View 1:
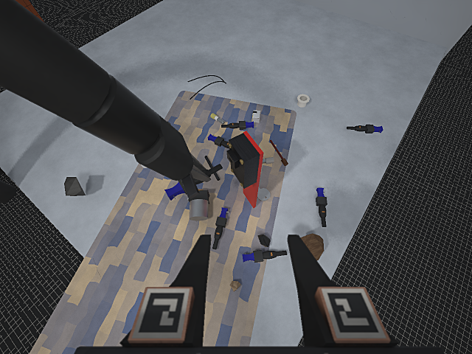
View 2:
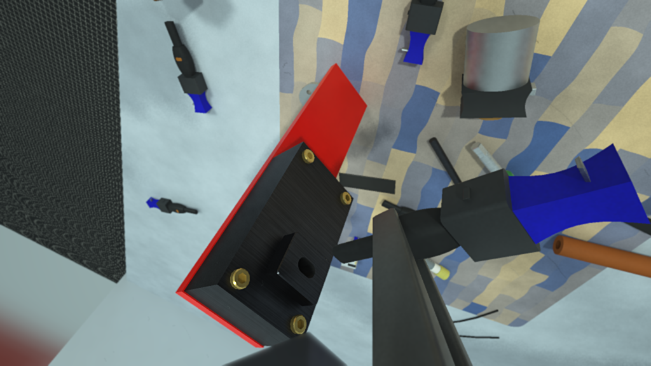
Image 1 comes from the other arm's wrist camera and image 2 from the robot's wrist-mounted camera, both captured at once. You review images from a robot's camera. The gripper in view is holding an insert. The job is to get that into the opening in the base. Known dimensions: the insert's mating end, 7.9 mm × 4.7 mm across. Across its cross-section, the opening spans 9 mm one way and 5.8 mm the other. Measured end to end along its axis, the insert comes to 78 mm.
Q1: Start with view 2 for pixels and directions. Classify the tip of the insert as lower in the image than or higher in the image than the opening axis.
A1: Higher

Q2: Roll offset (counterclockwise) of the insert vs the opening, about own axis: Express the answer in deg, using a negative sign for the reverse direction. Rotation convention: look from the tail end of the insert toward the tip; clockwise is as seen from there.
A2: +2

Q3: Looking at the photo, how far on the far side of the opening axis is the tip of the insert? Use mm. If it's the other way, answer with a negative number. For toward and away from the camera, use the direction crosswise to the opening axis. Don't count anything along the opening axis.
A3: +2.8

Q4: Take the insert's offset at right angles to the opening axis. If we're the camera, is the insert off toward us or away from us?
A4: away from us

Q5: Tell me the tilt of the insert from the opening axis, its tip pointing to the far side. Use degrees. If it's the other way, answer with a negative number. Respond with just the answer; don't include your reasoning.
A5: +2

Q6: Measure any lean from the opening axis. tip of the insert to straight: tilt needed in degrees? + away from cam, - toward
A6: -2°
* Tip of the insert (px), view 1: [221, 165]
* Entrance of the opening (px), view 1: [230, 160]
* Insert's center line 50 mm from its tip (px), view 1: [188, 184]
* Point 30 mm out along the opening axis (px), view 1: [210, 170]
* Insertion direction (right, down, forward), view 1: [0.86, -0.45, 0.22]
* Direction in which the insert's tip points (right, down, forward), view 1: [0.84, -0.48, 0.24]
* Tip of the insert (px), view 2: [339, 254]
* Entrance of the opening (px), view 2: [306, 267]
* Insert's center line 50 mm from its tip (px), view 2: [484, 218]
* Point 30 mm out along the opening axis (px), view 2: [373, 255]
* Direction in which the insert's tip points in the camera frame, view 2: [-0.70, 0.32, 0.64]
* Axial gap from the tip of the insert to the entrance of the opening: 14.4 mm
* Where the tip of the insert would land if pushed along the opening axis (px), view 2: [310, 260]
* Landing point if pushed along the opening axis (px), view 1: [230, 161]

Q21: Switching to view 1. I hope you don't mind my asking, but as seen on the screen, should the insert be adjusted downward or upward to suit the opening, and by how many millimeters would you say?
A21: Upward, 1.4 mm

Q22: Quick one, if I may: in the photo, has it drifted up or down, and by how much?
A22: Down, 1.4 mm
